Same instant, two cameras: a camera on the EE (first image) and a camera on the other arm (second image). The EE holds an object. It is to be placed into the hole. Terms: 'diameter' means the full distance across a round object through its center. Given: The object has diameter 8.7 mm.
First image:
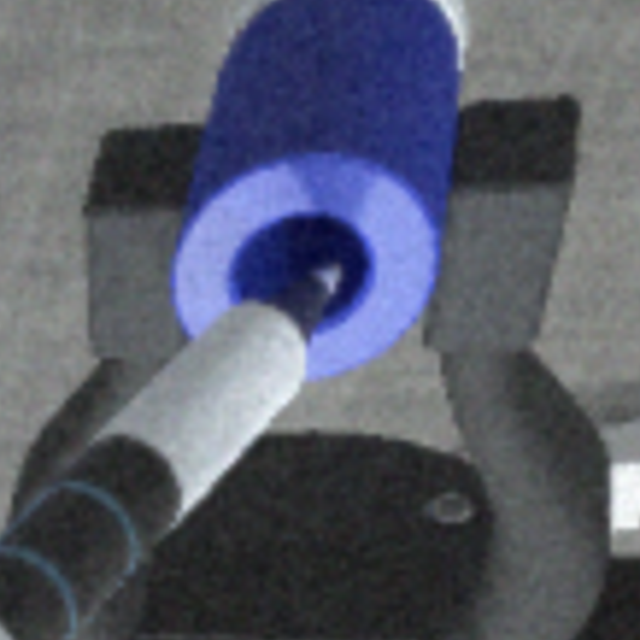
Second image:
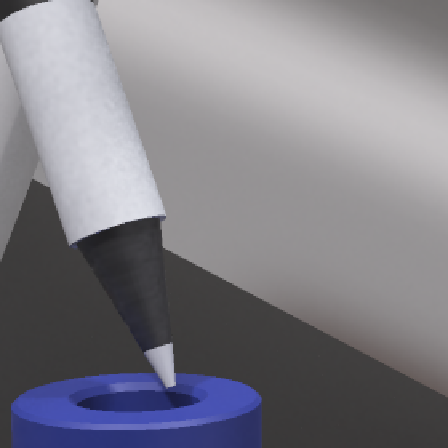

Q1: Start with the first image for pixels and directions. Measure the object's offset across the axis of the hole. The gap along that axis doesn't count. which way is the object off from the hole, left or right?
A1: right
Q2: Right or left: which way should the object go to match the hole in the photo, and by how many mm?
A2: Left, 2.5 mm
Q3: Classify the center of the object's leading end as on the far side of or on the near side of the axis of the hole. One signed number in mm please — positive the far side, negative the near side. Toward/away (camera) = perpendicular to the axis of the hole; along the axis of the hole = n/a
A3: -1.1
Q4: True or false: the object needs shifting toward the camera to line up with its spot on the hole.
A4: False
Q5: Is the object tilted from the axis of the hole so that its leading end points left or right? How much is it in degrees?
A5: right, 20 degrees
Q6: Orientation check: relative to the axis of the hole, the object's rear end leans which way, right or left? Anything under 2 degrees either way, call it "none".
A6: left
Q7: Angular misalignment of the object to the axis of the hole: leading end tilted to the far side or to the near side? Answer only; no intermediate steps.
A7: far side
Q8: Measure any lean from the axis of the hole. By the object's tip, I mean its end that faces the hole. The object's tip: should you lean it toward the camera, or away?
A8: toward
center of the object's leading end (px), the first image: (333, 271)
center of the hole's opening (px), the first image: (300, 277)
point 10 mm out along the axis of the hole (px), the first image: (286, 354)
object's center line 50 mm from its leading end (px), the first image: (13, 609)
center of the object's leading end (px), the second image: (170, 386)
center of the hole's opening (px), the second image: (139, 396)
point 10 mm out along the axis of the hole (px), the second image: (137, 281)
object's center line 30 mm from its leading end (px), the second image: (60, 61)
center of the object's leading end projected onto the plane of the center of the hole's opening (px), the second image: (171, 394)
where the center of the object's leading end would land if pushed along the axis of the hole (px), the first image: (334, 266)
